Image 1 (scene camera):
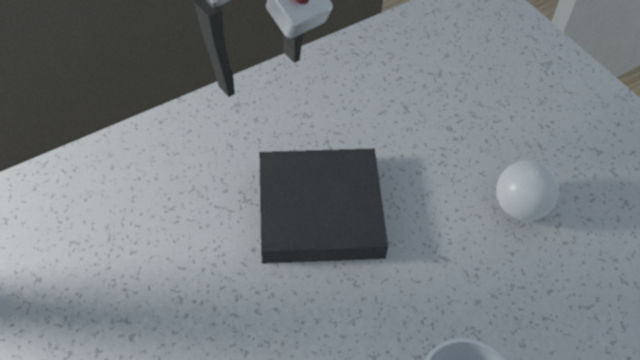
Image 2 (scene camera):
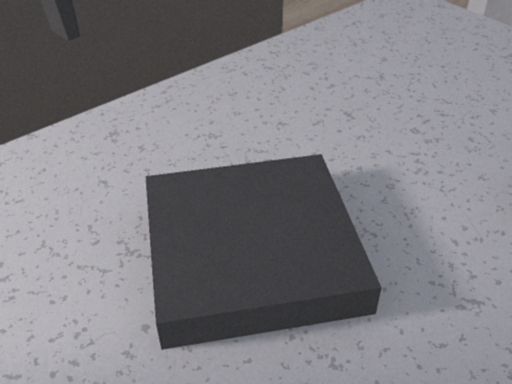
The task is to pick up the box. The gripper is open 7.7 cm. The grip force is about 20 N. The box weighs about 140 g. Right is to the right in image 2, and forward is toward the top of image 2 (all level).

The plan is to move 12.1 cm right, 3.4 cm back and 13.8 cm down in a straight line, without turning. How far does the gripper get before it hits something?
About 18.1 cm
